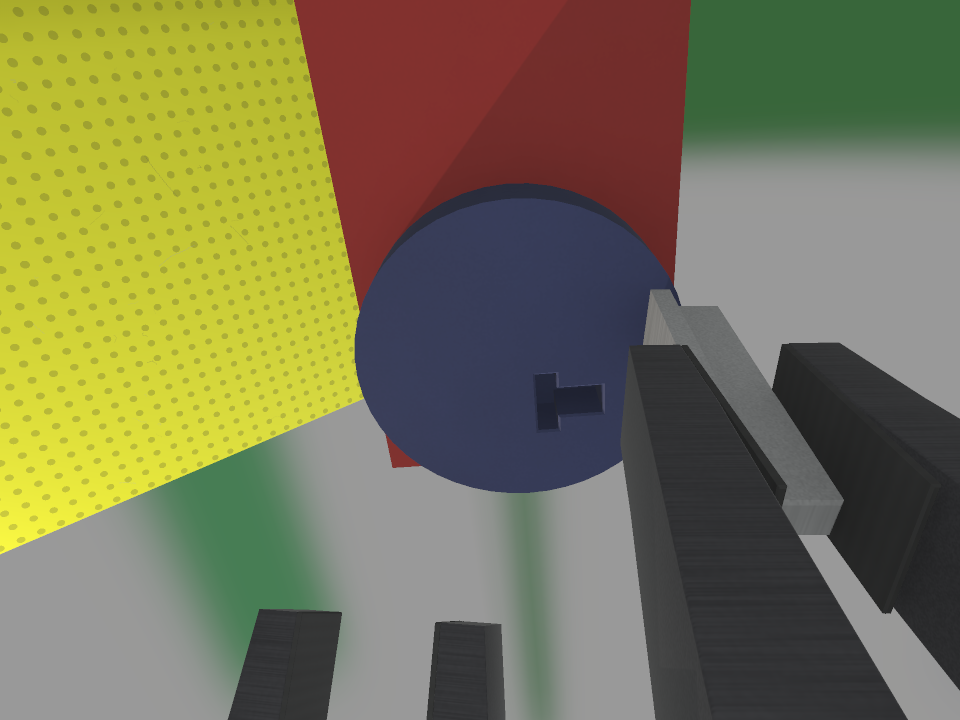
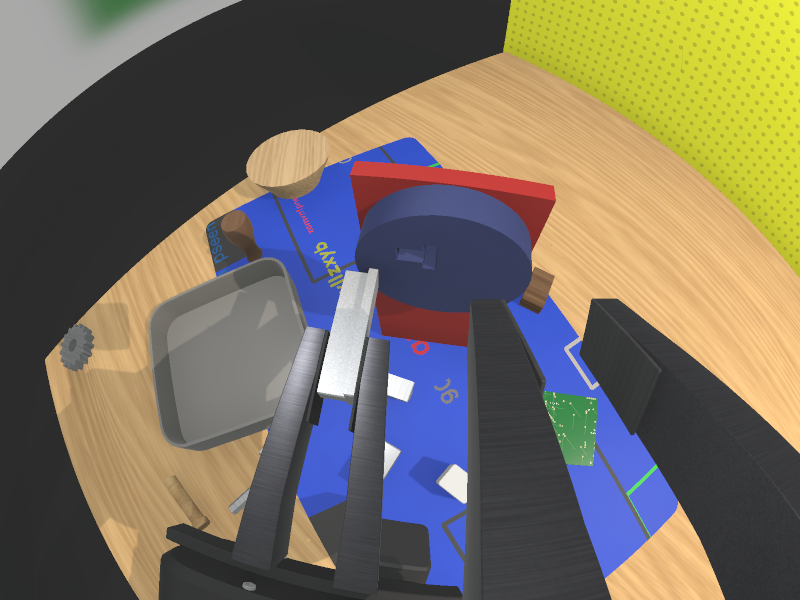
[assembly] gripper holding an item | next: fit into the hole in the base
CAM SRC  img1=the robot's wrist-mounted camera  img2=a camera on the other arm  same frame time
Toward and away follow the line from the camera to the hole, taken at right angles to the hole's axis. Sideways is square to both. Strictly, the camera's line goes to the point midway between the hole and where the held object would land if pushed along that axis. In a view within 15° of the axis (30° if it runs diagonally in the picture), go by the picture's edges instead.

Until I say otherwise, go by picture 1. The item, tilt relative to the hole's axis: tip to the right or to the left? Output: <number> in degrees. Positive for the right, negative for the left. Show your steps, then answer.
Tip at [679, 318]
20 mm back along its center line: [704, 367]
If it were straight, that would be at [708, 360]
The difference has a component of 5.7 px to the left
At about 5.35 px/mm, that's 5.7 / 5.35 = 1.1 mm
Its rear end leans asin(1.1 / 20) = 3° that way, so its tip points to the right
Answer: 3
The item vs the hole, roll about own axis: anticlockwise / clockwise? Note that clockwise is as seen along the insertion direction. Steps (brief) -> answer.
Across its tip, its midline runs from [648, 318] to [711, 318]
Matched to the hole, that would run from [648, 320] to [712, 316]
So it's rolled about 4° clockwise
Answer: Clockwise
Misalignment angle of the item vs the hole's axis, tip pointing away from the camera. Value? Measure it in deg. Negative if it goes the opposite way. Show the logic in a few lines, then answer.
If it were straight, the item would be seen about 29° from end-on
It's seen about 32° from end-on
Its rear end leans 32 - 29 = 3° further from the camera, so its tip points nearer to the camera
Answer: -3
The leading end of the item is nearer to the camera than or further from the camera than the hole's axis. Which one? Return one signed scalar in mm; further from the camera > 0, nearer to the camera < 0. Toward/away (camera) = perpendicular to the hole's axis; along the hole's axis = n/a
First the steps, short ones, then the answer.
Picture 1: tip at [679, 318], hole at [569, 401]
Picture 2: tip at [362, 275], hole at [416, 256]
Let g be the gap along the axis, d the offset away from picture 1's camera, and s the offset to the right in picture 1
s ≈ 30.7 mm
In picture 1 it looks -13.4 mm out along the axis: 0.54 g + 0.83 d - 0.16 s = -13.4
In picture 2 it looks 13.1 mm out along the axis: 0.84 g - 0.5 d + 0.23 s = 13.1
Solving: g = 0.8 mm, d = -10.7 mm
Answer: -10.7
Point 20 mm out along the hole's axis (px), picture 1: [580, 450]
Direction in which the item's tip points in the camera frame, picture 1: [0.03, -0.54, 0.84]
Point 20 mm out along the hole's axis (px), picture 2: [409, 298]
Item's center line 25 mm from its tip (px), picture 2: [352, 322]
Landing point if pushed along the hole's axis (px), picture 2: [362, 274]
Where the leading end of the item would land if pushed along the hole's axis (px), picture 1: [678, 317]
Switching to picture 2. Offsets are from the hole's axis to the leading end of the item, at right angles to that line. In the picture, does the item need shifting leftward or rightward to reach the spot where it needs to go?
It needs shifting rightward.
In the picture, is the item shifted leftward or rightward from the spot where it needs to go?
It's shifted leftward.
